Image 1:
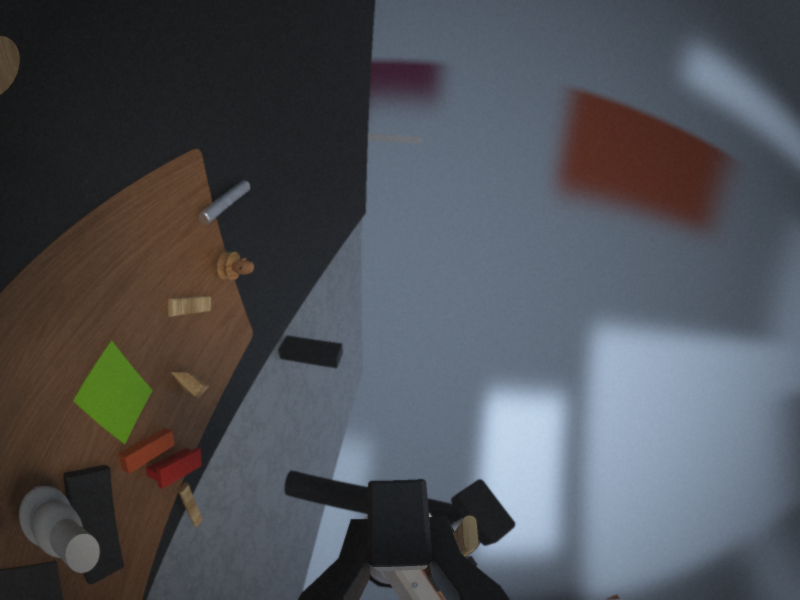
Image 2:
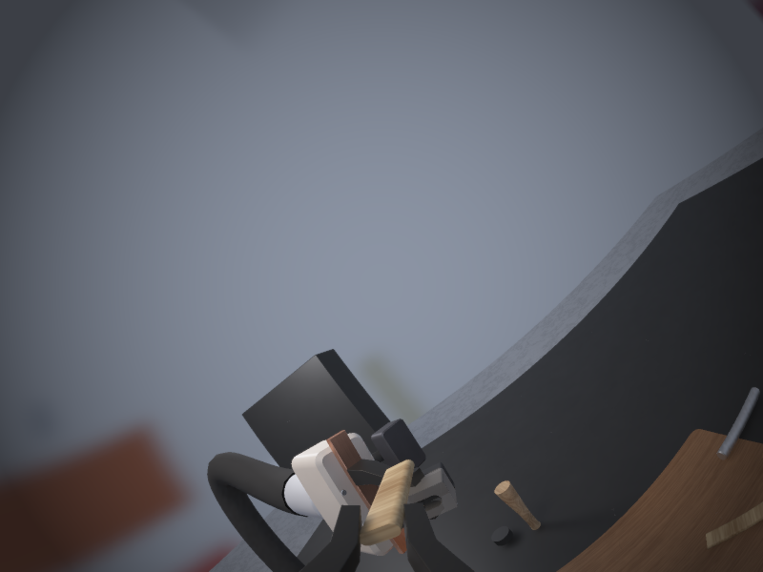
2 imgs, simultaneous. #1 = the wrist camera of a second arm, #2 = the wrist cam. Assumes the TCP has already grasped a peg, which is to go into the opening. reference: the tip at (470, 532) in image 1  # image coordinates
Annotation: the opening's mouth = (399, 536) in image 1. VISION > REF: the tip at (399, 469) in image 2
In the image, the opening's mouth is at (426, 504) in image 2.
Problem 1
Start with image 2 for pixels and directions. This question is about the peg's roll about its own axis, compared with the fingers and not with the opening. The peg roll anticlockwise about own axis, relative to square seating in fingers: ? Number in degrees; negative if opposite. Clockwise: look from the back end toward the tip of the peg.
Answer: 30
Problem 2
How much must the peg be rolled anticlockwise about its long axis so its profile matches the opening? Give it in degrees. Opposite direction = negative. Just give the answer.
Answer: -3
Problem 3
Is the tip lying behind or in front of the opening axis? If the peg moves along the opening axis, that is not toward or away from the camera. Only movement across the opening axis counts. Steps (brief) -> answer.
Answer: Tip at (399, 469), opening at (426, 504)
Gap along the axis ≈ 8.8 mm
Pushed straight in, it lands at (401, 463)
Its miss has a component of 38.5 px toward the viewer
Scale that way ≈ 1.38 px/mm
Offset = 38.5 / 1.38 = 27.9 mm
Answer: in front
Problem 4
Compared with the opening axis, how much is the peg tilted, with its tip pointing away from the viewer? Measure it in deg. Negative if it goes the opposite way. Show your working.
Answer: If it were straight, the peg would be seen about 24° from end-on
It's seen about 25° from end-on
Its back end leans 25 - 24 = 1° away from the viewer, so its tip points toward the viewer
Answer: -1
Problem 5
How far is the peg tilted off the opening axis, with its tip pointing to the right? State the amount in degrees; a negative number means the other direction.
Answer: 1
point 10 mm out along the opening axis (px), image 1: (399, 539)
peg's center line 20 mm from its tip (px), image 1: (463, 539)
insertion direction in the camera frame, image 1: [-0.01, -0.79, -0.62]
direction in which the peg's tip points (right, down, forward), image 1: [0.00, -0.80, -0.60]
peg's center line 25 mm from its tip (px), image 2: (393, 488)
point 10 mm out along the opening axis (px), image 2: (425, 512)
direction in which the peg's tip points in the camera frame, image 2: [0.17, 0.17, 0.97]
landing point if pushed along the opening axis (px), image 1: (473, 529)
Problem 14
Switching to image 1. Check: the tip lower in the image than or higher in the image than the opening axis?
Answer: higher
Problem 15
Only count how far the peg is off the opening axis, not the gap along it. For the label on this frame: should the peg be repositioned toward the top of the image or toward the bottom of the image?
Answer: Bottom
